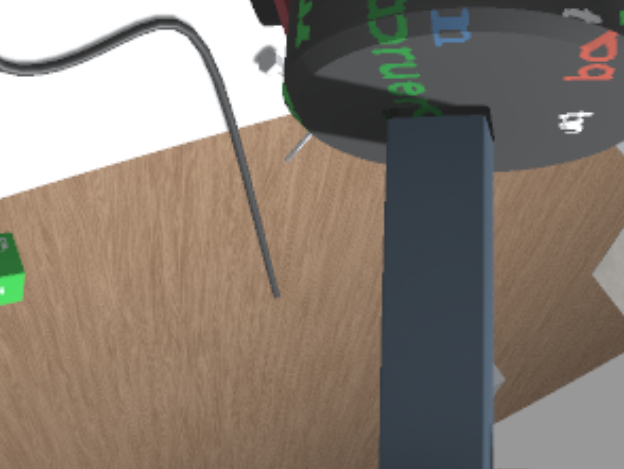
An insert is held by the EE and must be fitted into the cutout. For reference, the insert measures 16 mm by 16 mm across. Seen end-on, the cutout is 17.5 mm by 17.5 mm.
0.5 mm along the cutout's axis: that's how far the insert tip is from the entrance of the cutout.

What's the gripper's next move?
Turn the insert 2° clockwise, as seen from its back end. Shift the insert 1.6 mm toward the viewer. Then slide it straight in.
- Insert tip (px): (442,133)
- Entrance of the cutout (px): (440,126)
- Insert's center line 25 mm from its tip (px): (440,279)
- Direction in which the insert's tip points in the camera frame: [0.00, -0.97, 0.25]
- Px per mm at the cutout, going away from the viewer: 2.2
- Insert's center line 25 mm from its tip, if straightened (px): (442,278)
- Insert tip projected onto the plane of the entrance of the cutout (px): (442,130)
